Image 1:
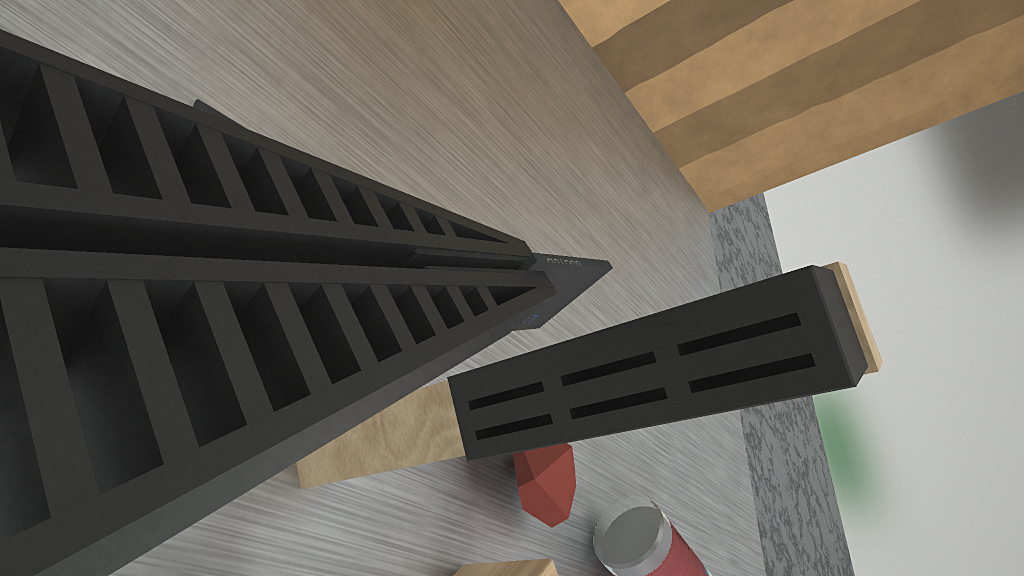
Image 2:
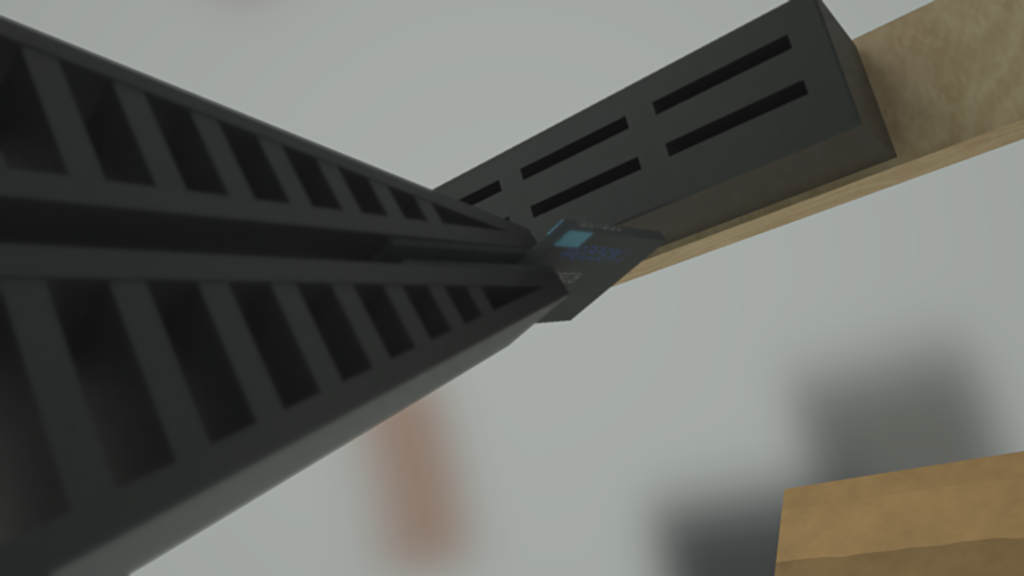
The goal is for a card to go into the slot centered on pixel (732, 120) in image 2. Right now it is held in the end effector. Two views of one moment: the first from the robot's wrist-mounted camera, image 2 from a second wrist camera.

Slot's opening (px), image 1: [504, 396]
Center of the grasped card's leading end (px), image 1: [572, 295]
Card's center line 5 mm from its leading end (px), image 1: [562, 295]
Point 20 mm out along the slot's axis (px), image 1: [453, 409]
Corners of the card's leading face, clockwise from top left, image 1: [535, 321], [608, 260], [613, 268], [539, 328]
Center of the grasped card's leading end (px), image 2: [614, 277]
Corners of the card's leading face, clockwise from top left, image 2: [565, 311], [660, 231], [667, 240], [571, 320]
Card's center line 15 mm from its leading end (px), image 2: [570, 277]
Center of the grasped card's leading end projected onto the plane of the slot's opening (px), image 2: [619, 277]
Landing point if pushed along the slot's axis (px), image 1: [576, 295]
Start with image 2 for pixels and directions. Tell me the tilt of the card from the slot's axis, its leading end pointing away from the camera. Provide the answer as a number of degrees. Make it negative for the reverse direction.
0
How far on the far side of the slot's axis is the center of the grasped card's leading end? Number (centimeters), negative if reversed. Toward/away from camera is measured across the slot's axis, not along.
1.3
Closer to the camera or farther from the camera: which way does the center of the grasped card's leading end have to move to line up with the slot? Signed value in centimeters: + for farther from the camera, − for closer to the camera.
-1.3
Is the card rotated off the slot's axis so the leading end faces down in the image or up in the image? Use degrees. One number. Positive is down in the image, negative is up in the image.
0
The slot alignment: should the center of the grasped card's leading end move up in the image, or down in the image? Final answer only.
Up
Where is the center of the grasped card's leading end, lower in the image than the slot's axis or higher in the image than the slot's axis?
Lower
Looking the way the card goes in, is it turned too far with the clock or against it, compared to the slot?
Against it
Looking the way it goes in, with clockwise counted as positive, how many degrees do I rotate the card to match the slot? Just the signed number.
+19
